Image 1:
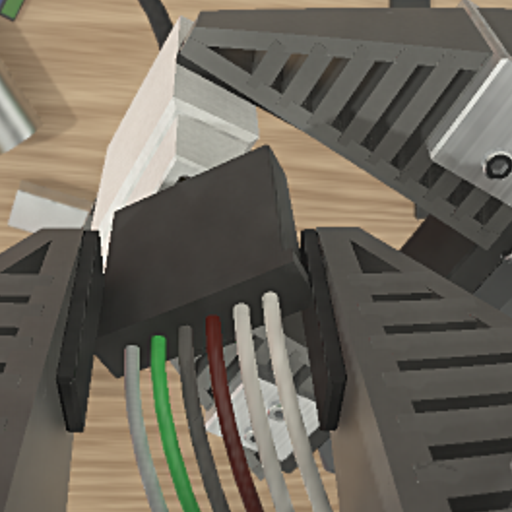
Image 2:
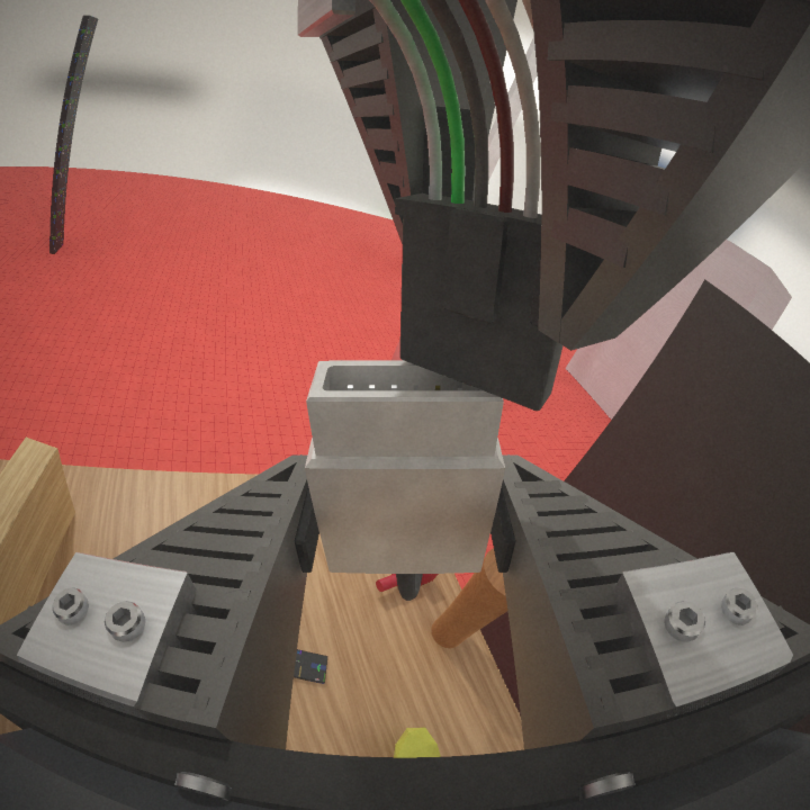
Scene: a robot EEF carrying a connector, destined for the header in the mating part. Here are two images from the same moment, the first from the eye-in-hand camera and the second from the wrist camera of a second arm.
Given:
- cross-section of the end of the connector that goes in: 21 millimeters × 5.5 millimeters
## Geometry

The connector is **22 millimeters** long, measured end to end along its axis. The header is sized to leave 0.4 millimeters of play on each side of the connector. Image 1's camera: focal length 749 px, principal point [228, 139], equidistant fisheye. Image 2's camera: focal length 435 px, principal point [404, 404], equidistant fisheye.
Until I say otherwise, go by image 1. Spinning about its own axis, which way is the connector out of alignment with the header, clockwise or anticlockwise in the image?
It's out clockwise.
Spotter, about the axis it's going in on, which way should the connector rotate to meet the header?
Counterclockwise
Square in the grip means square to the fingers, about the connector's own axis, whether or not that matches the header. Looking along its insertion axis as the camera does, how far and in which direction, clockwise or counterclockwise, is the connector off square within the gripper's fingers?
It's 28° counterclockwise off square in the fingers.
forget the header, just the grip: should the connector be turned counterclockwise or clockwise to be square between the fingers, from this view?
clockwise
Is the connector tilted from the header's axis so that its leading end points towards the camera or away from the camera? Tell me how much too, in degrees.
1° away
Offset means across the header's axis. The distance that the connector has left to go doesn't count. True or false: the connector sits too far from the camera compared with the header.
False
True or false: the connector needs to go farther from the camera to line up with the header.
True
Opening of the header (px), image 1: [164, 245]
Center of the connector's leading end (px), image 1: [198, 194]
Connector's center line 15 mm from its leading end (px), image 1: [198, 275]
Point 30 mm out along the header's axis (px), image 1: [152, 438]
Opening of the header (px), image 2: [405, 377]
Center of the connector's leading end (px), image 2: [473, 375]
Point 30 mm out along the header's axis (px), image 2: [405, 143]
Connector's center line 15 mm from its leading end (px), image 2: [486, 269]
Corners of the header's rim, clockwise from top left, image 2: [328, 365], [481, 365], [488, 390], [321, 390]
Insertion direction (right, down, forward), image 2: [0.00, 0.80, 0.60]
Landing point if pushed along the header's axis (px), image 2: [473, 377]
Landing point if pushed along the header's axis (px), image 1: [198, 192]
